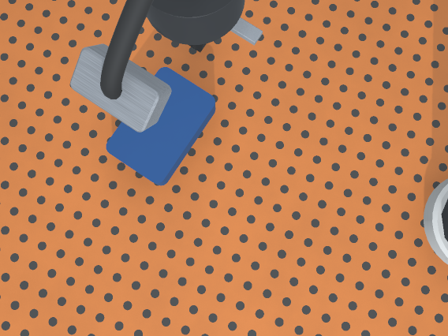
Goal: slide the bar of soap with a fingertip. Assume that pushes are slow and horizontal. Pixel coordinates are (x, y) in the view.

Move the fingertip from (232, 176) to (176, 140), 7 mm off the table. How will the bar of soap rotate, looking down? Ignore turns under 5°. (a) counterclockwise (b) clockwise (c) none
c
